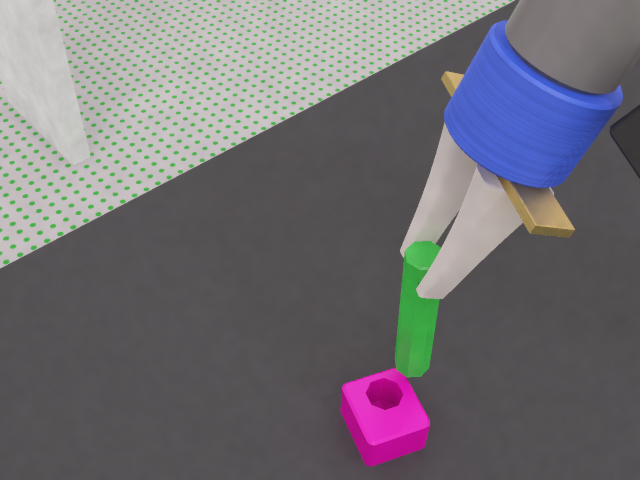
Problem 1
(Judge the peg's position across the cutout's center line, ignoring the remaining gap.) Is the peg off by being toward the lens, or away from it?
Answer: Away from the lens, 20 mm.
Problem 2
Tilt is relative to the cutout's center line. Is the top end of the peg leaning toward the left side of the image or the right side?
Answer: Left side
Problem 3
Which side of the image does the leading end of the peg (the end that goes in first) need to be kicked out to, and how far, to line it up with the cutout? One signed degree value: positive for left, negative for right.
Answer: 1.8°
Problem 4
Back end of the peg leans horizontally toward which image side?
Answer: Left
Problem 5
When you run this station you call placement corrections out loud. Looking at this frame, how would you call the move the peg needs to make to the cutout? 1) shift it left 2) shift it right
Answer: 1
